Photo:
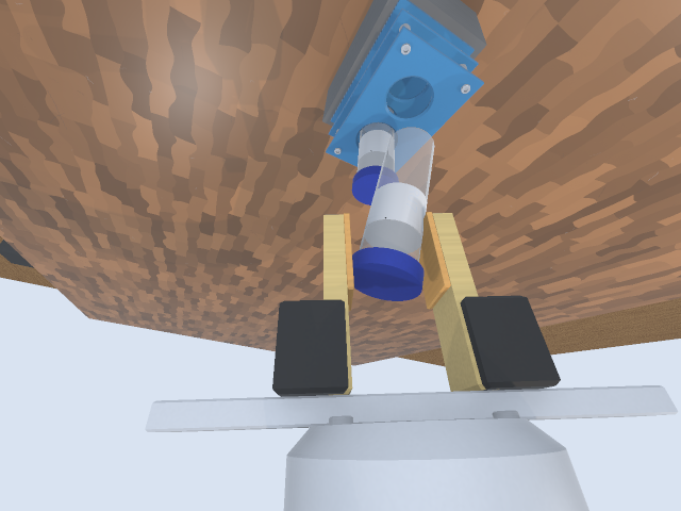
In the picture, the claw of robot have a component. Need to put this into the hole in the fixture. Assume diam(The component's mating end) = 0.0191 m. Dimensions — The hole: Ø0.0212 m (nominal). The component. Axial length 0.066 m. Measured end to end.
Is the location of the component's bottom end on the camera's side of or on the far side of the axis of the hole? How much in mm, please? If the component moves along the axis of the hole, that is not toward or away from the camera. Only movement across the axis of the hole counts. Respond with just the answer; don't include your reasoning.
camera's side, 0.6 mm

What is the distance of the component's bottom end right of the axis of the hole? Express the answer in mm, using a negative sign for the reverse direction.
-0.2

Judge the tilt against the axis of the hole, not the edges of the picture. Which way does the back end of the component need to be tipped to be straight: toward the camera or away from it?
The back end needs to be tipped away from the camera.

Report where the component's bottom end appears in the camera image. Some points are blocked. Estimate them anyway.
(410, 146)

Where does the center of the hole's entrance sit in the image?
(408, 100)

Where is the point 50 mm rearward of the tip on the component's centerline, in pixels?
(391, 241)

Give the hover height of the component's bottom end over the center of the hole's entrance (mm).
33.0 mm

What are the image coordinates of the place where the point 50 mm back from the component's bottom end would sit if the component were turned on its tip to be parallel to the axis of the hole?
(416, 248)

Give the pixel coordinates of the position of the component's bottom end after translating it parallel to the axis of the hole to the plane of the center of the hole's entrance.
(408, 99)
